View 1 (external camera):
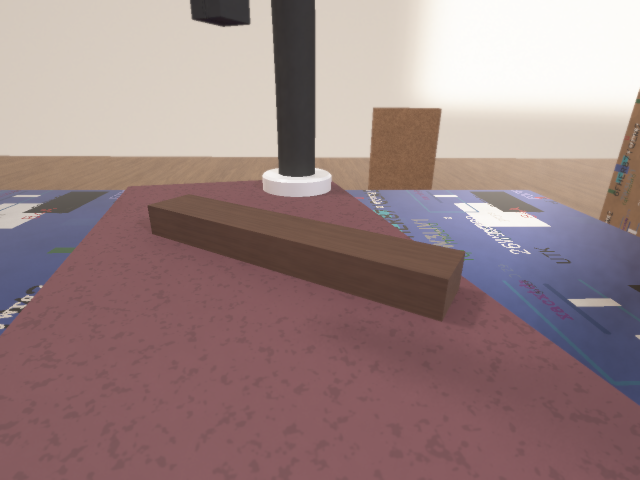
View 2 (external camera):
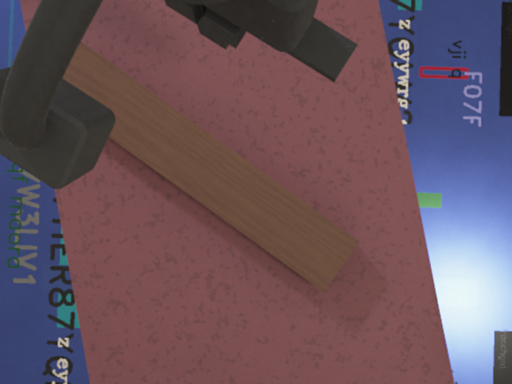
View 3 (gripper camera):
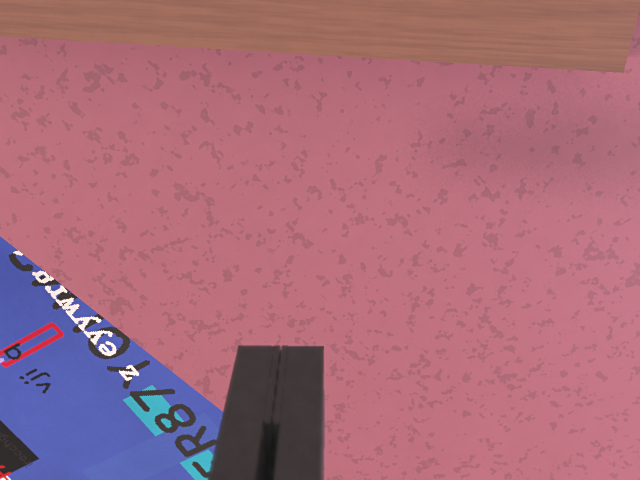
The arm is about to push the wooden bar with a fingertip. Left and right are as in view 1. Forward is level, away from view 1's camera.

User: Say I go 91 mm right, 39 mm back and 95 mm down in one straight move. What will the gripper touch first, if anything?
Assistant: Nothing
